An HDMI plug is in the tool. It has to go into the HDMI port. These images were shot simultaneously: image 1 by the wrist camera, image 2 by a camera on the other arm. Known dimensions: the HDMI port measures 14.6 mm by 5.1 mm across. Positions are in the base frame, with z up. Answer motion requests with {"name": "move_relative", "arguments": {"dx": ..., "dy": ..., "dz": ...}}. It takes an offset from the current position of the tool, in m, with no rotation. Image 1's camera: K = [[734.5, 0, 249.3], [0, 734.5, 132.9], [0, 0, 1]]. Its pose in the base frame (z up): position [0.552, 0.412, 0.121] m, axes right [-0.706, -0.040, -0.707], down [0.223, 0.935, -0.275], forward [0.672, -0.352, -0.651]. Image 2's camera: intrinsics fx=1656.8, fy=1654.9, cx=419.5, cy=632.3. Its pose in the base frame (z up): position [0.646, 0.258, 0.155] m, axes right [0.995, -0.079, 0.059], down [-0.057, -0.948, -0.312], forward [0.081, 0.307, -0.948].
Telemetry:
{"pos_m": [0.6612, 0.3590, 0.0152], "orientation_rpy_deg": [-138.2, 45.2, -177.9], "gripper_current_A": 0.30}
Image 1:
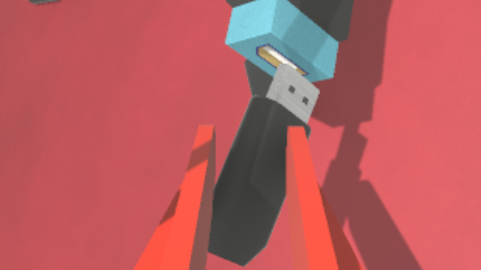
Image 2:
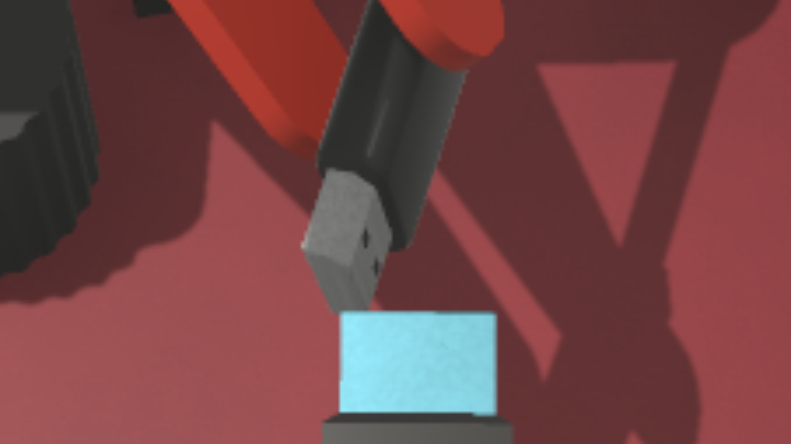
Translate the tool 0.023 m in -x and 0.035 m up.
{"name": "move_relative", "arguments": {"dx": -0.0230, "dy": 0.0000, "dz": 0.0350}}
